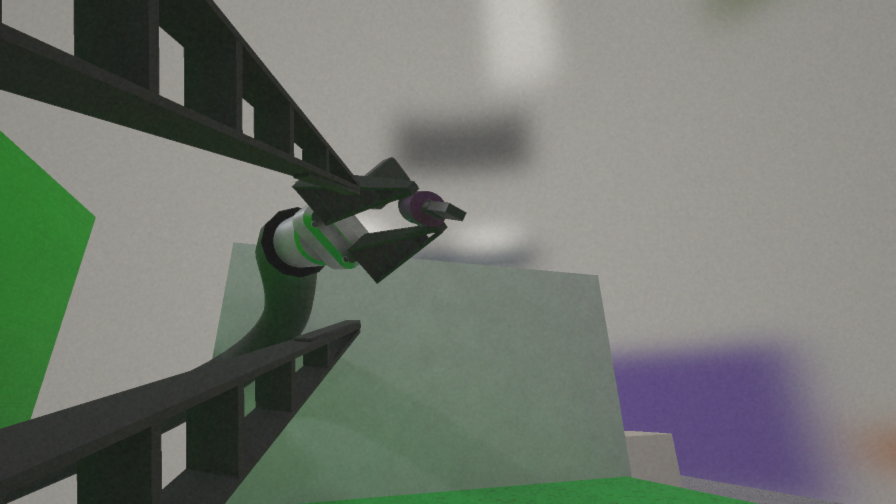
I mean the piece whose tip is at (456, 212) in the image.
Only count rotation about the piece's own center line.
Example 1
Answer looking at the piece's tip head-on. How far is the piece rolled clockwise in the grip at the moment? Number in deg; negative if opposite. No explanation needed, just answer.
-25
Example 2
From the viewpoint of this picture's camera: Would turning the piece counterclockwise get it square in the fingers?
no
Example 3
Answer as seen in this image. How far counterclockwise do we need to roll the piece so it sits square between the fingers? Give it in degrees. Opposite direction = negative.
-25
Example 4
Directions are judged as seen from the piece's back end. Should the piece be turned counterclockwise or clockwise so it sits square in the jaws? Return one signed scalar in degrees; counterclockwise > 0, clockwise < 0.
25
